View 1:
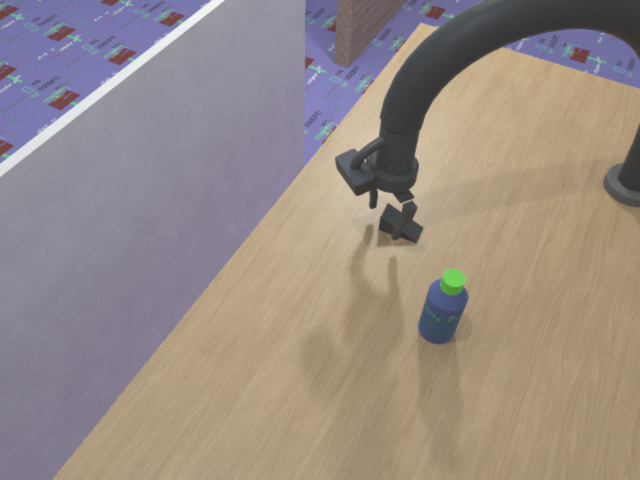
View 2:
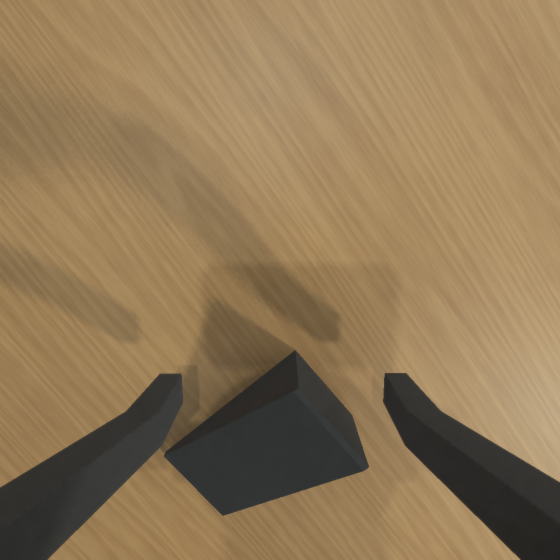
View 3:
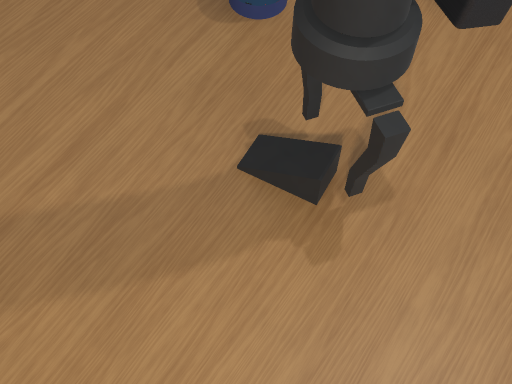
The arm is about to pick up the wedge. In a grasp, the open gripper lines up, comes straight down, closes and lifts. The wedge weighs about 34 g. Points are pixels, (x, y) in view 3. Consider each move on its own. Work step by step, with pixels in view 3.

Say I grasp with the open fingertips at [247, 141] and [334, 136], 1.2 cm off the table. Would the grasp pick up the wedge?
Way in: clear.
The fingers overlap it by 0.5 cm from their tips.
They meet a corner or a slope.
That's too steep for friction to hold.
Answer: No.

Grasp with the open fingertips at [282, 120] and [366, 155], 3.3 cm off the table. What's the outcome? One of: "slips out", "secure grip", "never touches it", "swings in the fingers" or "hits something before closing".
Way in: clear.
Between the pads: nothing. They close 0.3 cm short of it.
Answer: never touches it
